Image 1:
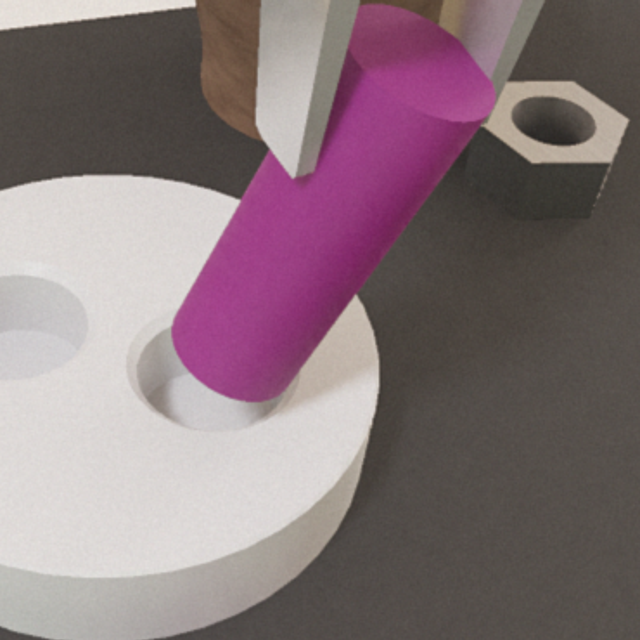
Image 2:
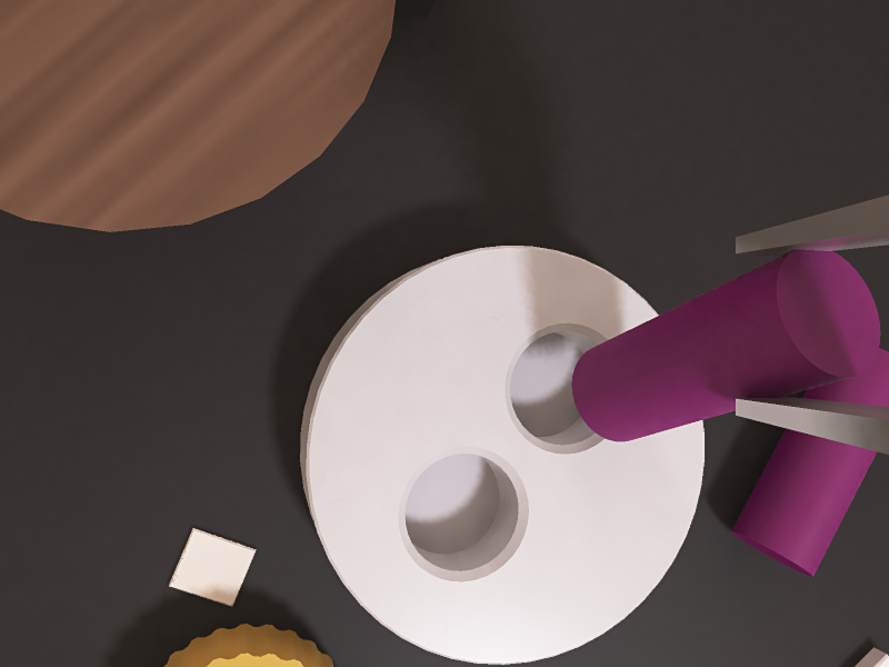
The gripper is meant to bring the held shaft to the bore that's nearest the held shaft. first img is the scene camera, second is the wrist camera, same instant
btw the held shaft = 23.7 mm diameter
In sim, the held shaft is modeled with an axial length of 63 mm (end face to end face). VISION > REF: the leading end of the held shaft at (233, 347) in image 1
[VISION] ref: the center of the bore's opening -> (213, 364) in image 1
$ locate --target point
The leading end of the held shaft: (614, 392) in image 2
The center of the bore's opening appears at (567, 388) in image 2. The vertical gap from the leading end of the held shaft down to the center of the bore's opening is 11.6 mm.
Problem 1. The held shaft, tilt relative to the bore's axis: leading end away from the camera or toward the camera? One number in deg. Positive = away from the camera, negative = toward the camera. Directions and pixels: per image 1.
1

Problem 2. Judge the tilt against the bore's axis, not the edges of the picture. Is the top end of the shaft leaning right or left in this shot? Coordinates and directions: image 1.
Right.

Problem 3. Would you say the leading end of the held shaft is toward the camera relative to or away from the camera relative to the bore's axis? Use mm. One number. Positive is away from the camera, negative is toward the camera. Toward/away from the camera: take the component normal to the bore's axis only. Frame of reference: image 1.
-6.4

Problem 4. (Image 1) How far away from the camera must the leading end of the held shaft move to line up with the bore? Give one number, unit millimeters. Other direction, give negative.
6.4

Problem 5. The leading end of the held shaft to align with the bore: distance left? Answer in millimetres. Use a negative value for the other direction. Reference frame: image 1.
3.4

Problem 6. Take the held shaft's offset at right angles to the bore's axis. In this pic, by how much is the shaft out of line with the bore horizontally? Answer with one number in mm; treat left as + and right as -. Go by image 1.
-3.4 mm
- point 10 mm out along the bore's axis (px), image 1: (215, 326)
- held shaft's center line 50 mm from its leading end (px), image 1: (372, 135)
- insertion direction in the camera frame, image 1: [-0.03, 0.65, 0.76]
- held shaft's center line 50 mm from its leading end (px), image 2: (770, 332)
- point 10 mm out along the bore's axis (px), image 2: (583, 391)
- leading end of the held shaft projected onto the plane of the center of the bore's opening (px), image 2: (594, 389)
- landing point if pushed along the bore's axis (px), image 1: (229, 391)
